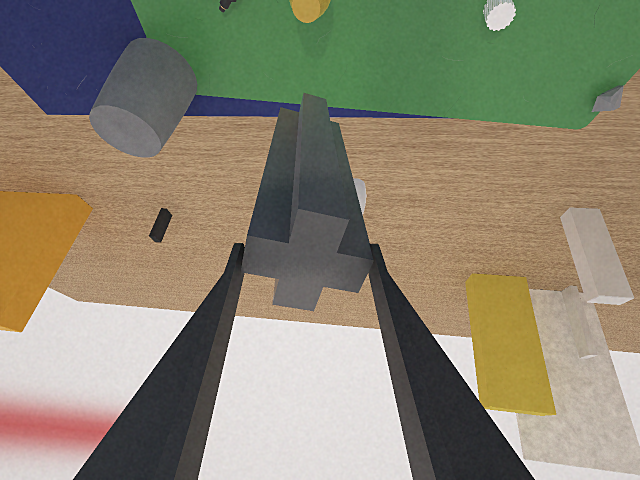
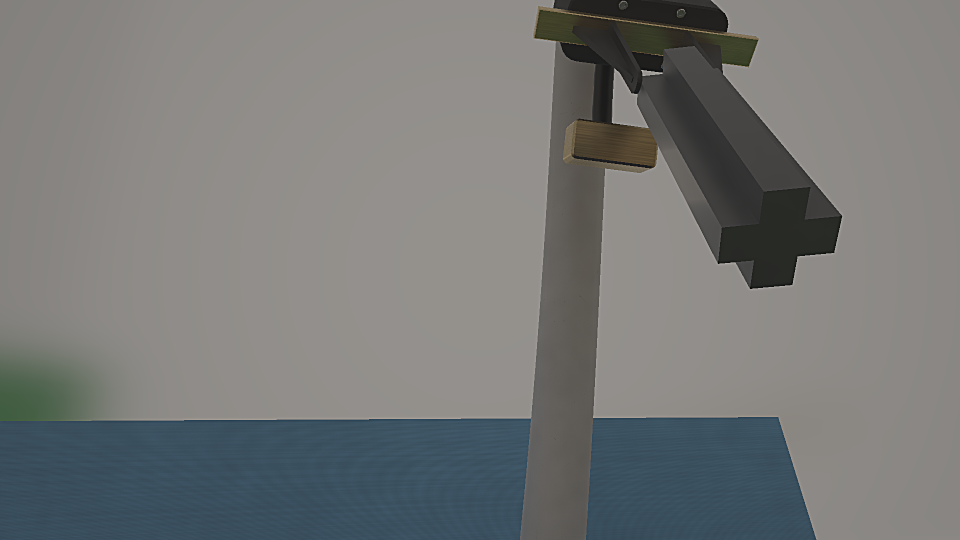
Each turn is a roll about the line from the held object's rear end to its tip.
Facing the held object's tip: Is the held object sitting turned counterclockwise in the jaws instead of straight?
Yes
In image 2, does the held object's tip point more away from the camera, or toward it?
Toward
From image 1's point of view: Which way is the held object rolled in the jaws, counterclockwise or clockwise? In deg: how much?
Clockwise, 13.8°
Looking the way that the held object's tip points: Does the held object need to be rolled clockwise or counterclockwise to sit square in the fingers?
Counterclockwise
